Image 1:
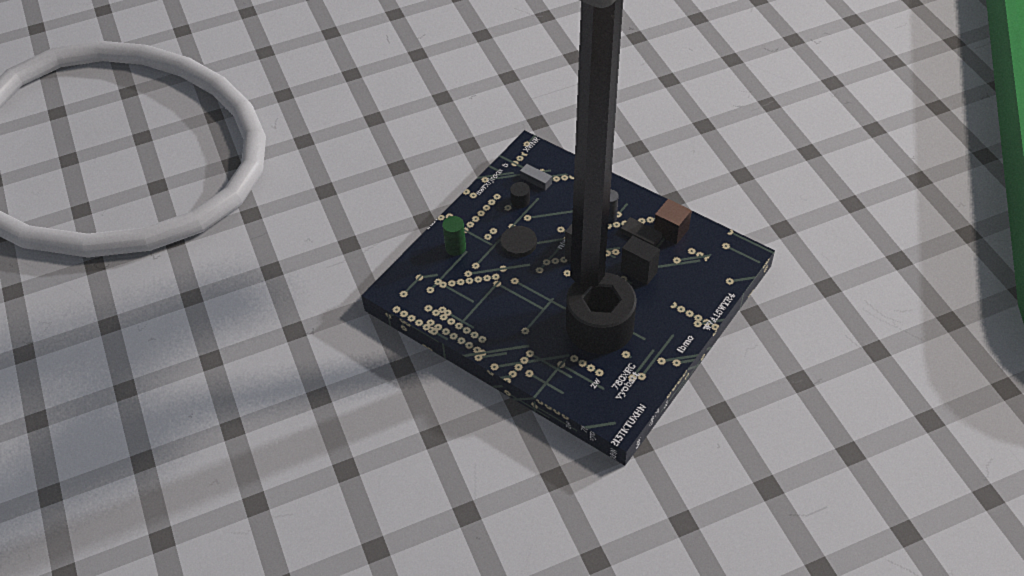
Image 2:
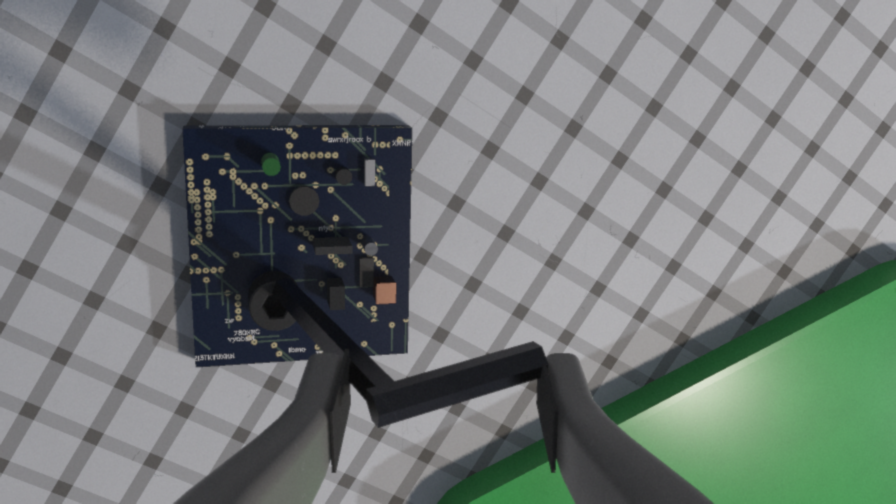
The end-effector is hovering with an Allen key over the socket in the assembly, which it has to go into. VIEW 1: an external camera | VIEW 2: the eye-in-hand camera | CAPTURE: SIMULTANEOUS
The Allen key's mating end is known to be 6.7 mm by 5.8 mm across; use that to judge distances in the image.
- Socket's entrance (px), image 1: x=601, y=298
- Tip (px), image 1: x=587, y=277
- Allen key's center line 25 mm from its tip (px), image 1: x=592, y=173
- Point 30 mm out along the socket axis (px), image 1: x=606, y=191
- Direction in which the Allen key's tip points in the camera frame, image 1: [0.01, 0.74, 0.67]
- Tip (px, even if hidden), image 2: x=284, y=289
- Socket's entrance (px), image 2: x=275, y=306
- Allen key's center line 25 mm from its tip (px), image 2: x=308, y=315
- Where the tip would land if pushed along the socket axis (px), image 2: x=284, y=288
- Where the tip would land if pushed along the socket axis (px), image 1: x=587, y=279
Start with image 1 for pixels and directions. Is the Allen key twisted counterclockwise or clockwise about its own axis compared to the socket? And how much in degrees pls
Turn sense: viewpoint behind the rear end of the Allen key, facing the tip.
8° counterclockwise
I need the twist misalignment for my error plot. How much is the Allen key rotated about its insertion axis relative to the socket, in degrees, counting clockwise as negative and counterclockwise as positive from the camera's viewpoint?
8°
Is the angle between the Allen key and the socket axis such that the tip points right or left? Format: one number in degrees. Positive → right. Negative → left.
-1
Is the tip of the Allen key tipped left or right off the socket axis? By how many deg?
1° left
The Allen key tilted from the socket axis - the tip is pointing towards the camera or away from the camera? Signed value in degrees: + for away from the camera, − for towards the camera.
-10
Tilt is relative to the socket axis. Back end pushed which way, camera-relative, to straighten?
Toward the camera.
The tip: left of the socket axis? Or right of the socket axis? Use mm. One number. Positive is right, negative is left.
-3
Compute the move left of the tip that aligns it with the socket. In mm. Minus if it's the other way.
-3
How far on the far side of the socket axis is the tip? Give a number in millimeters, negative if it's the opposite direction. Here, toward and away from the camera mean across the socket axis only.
+4
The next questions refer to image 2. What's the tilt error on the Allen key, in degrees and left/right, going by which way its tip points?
10° left
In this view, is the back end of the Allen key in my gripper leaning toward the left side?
No
